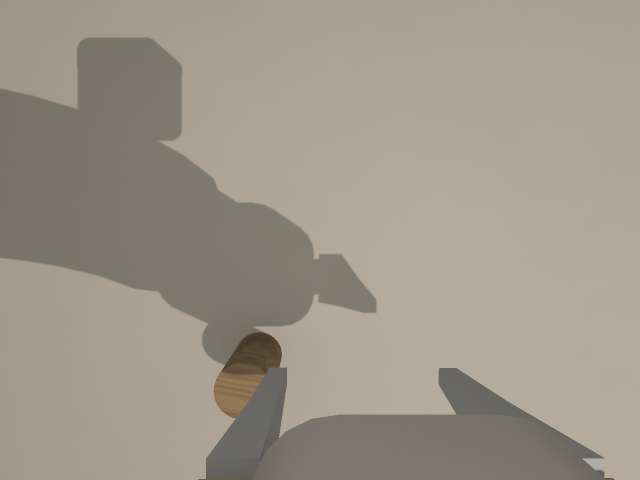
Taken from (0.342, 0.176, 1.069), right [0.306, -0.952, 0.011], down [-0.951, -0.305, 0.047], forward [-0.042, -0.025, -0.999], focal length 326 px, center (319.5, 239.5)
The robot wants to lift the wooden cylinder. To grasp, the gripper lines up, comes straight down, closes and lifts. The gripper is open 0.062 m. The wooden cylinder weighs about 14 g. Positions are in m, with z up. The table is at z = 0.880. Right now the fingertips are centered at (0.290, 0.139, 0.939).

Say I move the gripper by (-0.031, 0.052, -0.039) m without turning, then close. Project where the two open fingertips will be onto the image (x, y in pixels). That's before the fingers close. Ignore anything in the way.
(181, 367) and (299, 367)

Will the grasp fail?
No
